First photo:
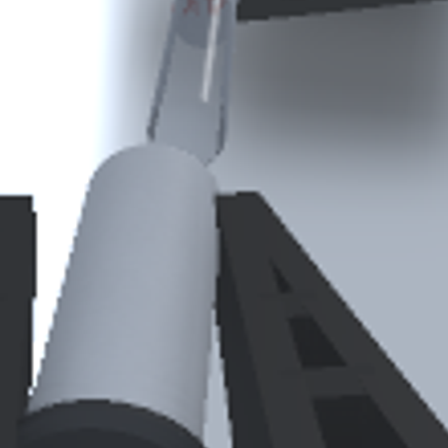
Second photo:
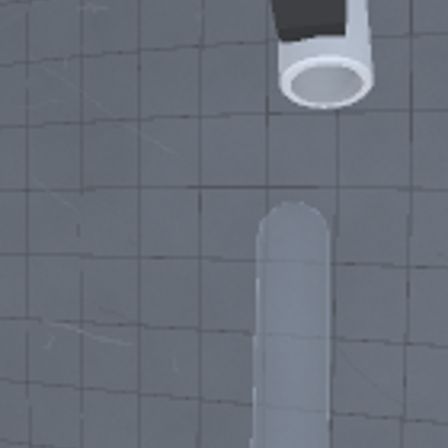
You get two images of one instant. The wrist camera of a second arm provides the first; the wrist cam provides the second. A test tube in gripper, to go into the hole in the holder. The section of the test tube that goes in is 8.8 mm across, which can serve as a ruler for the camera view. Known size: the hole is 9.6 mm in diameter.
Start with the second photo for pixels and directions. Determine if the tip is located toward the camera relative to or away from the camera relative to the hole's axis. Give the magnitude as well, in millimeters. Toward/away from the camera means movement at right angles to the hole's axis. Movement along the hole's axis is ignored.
Toward, 1 mm
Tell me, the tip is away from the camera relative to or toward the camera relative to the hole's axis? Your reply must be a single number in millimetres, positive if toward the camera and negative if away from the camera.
1
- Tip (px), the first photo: x=184, y=149
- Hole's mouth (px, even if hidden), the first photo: x=154, y=200
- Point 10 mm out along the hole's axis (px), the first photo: x=162, y=149
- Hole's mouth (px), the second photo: x=326, y=85
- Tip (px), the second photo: x=294, y=206
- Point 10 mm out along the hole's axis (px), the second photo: x=330, y=149
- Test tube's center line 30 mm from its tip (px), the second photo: x=290, y=444
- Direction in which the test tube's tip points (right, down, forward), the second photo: [0.04, -0.96, 0.28]
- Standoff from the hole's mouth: 19 mm
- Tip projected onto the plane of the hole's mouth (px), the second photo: x=289, y=81
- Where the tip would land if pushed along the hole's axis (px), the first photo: x=171, y=244
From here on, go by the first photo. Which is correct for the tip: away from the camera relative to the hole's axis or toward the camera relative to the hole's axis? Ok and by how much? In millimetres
Away, 5 mm
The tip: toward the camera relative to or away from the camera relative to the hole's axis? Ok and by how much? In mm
Away, 5 mm
